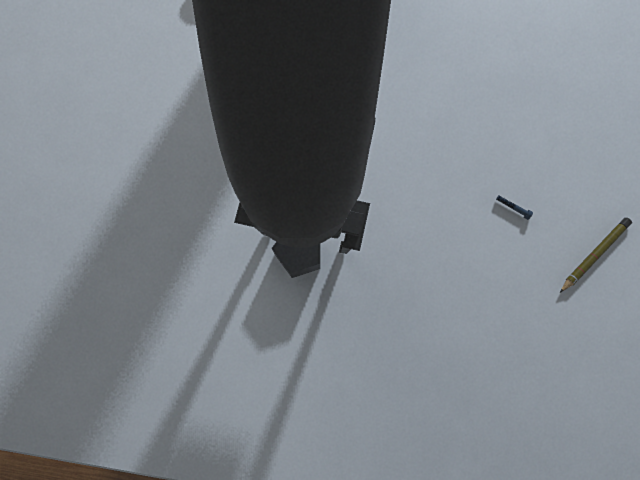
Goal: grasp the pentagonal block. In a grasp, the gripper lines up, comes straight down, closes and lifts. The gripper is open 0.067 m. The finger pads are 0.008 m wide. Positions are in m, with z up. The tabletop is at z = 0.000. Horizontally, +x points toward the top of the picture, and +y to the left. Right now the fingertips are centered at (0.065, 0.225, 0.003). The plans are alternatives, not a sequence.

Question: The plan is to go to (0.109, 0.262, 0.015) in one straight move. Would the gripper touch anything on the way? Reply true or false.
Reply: false

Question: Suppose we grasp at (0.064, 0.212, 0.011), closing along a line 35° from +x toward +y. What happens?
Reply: It slips out as the fingers close.
